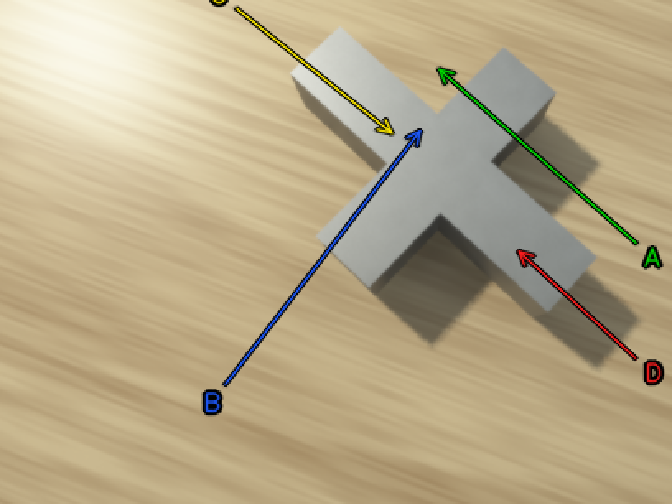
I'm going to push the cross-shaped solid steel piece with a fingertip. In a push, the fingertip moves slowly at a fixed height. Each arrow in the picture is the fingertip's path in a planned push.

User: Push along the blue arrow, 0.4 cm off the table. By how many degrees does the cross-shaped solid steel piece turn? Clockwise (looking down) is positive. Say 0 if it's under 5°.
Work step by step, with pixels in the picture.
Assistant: The push goes from [225, 384] to [419, 131].
In the picture, it goes mostly up.
The center of mass is at [437, 174]. Projected to the push's height, it's at [436, 182].
The push's line passes left of the center of mass.
Pushing up, left of the center of mass, turns it clockwise.
Answer: 38
